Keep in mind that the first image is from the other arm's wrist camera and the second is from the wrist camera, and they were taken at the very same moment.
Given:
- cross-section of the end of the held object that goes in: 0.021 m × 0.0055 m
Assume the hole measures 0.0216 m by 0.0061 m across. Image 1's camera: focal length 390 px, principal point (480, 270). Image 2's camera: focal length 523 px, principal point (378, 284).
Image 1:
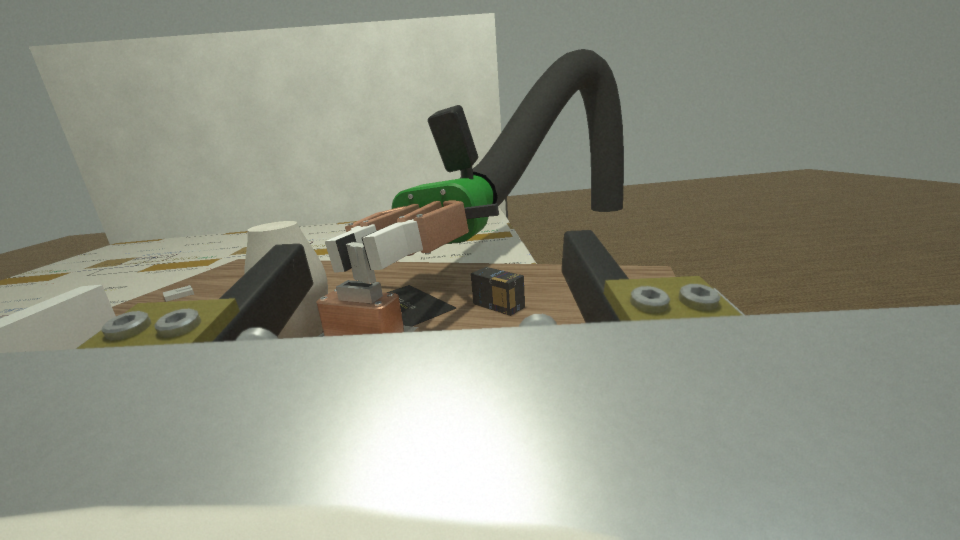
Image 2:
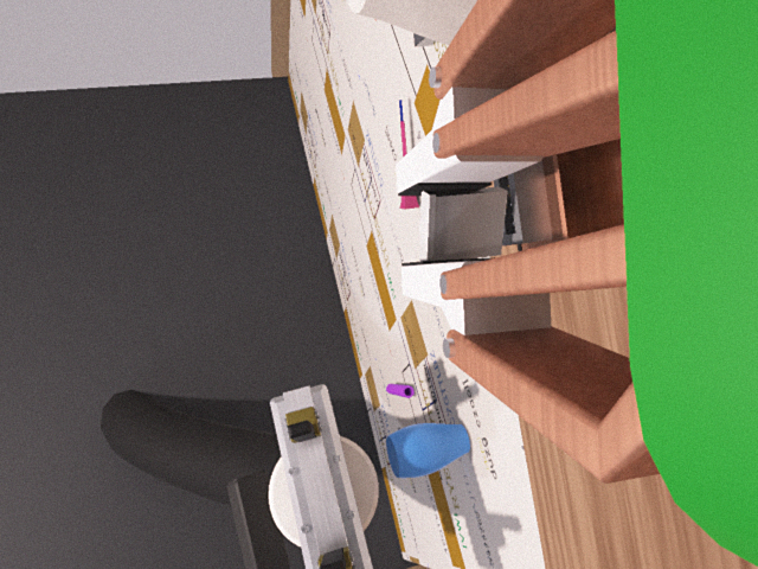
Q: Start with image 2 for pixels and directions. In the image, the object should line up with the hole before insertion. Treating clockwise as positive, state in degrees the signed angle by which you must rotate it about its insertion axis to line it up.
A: -23°
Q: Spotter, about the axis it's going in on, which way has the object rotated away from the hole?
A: Clockwise
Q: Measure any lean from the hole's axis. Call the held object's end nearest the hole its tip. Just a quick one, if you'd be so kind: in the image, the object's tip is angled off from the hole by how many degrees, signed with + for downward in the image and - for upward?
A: +2°
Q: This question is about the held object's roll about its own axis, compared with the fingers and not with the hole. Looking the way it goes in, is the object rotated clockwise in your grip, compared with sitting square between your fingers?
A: Yes
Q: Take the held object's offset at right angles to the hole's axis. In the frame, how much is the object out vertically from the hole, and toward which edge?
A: 6.3 mm, toward the bottom edge
